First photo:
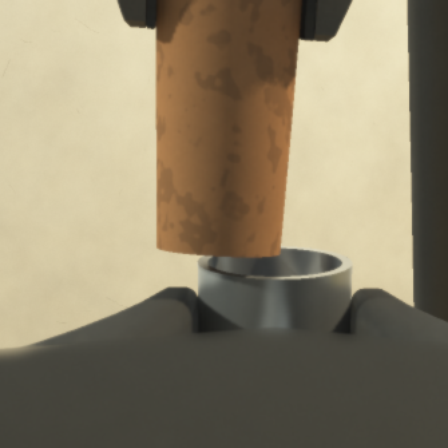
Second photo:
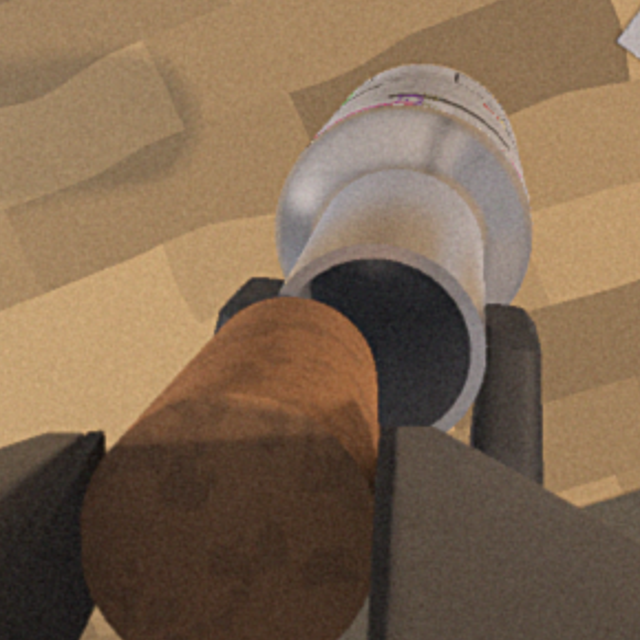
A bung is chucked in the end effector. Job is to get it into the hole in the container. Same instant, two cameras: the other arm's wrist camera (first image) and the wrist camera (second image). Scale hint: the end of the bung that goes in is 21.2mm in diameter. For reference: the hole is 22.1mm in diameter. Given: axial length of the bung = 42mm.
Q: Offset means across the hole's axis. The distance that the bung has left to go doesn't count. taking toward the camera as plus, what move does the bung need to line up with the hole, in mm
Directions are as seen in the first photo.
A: -3.7 mm

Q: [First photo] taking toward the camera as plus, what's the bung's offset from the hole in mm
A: +3.7 mm

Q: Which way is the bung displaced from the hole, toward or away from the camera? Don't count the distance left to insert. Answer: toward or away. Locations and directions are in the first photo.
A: toward

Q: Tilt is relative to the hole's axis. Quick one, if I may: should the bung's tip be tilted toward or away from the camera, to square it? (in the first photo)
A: Away

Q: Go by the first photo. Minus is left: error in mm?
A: -9.1 mm

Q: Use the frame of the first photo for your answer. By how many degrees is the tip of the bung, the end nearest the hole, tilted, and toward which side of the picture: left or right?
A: 3° to the left
